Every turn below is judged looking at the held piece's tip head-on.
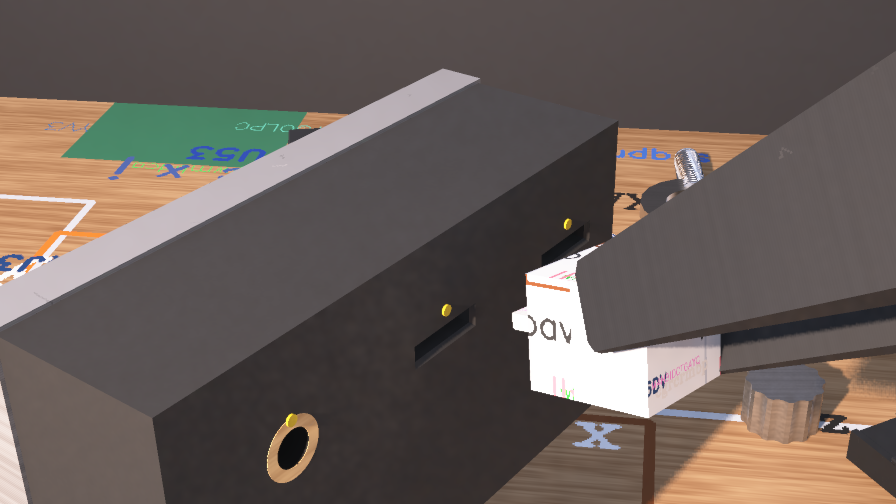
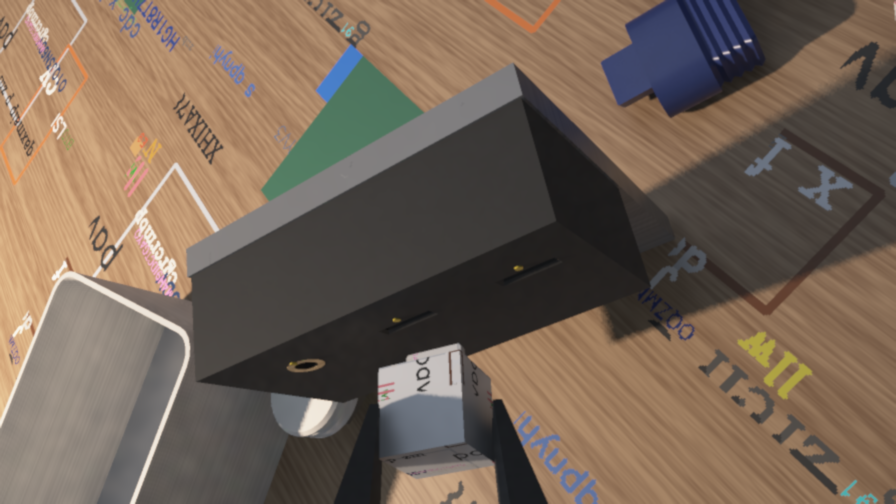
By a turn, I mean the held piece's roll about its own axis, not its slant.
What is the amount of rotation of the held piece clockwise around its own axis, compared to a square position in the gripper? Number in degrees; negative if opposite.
+25
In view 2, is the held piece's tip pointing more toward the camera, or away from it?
Away
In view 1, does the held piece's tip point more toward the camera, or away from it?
Away
